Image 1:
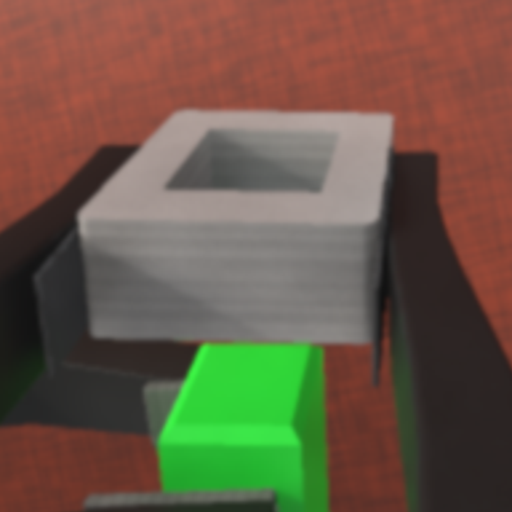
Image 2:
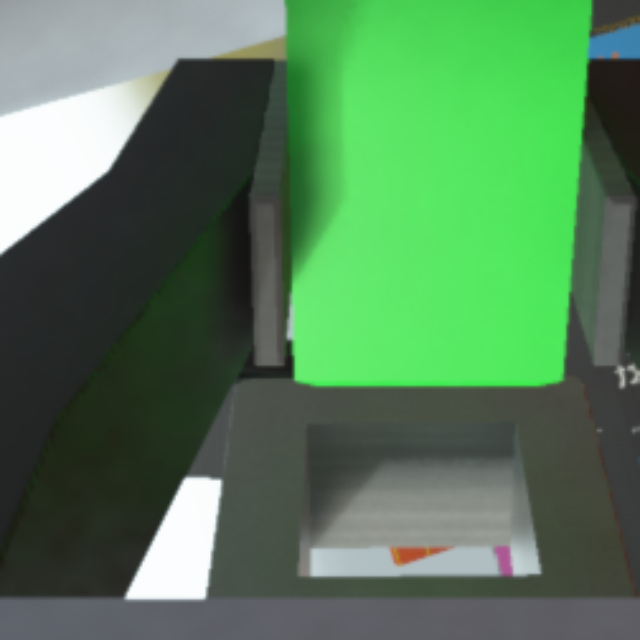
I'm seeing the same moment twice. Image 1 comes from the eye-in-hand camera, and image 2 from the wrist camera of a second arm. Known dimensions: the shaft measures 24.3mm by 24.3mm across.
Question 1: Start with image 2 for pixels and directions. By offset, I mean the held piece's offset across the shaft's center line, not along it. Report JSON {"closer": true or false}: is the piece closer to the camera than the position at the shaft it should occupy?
{"closer": false}
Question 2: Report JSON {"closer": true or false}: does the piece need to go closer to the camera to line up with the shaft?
{"closer": true}
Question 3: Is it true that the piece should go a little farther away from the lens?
No
